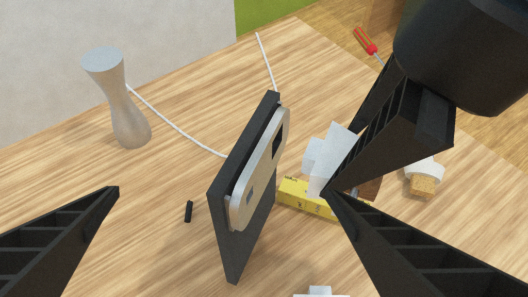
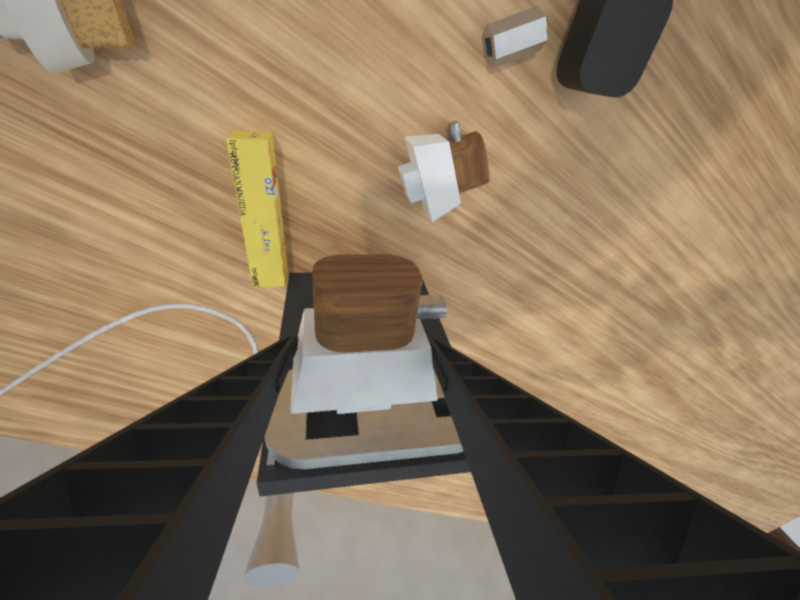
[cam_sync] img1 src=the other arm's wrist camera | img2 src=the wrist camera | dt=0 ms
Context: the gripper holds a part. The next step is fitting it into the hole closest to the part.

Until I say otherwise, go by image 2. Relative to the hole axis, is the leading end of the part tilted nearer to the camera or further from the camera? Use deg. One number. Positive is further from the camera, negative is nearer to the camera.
0
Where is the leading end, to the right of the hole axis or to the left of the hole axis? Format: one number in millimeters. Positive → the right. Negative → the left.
12.0
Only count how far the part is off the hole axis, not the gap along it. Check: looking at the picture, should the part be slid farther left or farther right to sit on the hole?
Farther left
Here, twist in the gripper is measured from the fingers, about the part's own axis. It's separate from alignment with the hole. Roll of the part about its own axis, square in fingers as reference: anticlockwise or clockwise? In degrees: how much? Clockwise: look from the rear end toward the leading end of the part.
Anticlockwise, 6°
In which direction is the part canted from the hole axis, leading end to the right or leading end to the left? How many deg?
0°
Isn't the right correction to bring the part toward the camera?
No
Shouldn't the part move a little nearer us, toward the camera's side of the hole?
No
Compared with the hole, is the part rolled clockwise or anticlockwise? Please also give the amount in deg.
Anticlockwise, 1°
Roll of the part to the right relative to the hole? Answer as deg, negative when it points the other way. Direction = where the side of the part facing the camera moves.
1
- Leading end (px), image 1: (306, 154)
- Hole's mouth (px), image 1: (277, 141)
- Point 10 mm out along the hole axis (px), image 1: (289, 145)
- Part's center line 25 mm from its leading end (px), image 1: (339, 165)
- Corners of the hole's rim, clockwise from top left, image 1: (283, 122), (281, 140), (271, 160), (272, 142)
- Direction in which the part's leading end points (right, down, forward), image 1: [-0.92, -0.31, 0.24]
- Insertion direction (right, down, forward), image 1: [-0.92, -0.30, 0.24]
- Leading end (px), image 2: (361, 392)
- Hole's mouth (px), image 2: (332, 415)
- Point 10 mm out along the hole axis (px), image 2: (331, 400)
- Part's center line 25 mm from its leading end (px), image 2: (364, 343)
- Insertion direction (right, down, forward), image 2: [-0.09, 0.83, 0.55]
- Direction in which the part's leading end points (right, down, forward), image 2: [-0.10, 0.83, 0.55]
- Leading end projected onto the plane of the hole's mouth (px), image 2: (359, 434)
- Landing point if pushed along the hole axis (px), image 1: (272, 143)
